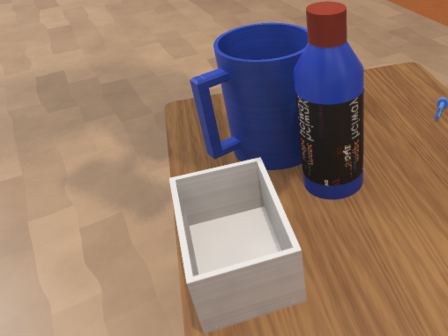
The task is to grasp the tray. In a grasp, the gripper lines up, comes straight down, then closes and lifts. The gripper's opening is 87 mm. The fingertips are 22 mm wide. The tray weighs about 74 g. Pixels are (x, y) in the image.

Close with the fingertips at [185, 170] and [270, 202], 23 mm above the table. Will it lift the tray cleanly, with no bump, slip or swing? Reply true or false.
false
